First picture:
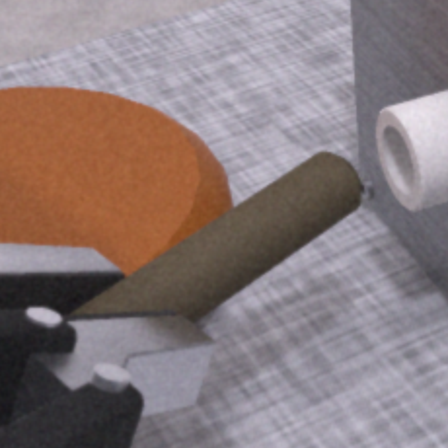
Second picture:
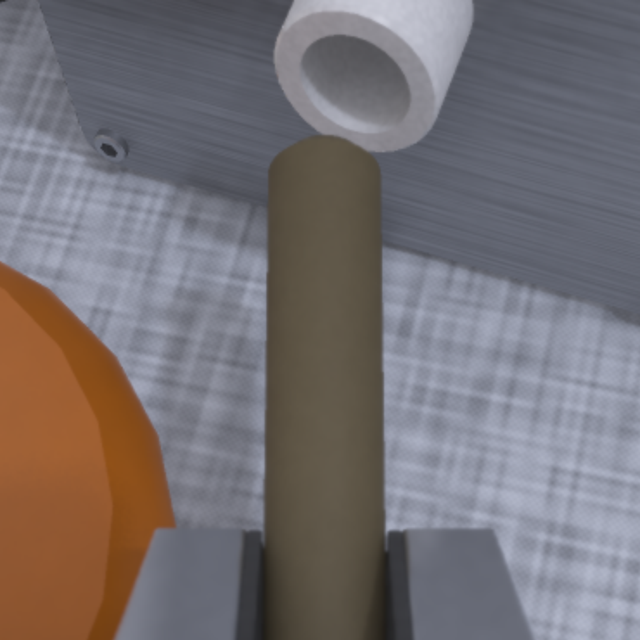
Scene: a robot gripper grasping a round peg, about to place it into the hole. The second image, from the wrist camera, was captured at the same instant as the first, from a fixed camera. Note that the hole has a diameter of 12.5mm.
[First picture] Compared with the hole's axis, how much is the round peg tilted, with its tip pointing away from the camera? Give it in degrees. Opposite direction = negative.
13
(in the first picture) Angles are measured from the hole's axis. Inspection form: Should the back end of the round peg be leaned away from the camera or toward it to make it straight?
The back end should be leaned 13° away from the camera.
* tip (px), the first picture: (345, 175)
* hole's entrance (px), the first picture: (398, 160)
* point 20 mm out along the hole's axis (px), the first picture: (290, 191)
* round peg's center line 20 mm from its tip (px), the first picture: (256, 235)
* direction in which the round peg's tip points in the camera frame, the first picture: [0.70, -0.47, 0.53]
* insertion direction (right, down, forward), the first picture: [0.90, -0.26, 0.35]
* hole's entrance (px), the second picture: (354, 86)
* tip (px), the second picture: (324, 159)
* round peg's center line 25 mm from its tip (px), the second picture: (324, 384)
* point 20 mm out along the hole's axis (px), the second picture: (290, 238)
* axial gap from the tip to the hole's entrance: 10 mm
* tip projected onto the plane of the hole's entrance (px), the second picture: (355, 86)
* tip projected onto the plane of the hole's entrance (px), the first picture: (398, 160)
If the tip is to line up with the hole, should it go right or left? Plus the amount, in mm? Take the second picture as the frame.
0 mm
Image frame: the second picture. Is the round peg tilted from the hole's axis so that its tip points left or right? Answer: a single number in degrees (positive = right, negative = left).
-20
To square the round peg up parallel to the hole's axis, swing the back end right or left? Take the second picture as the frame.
left
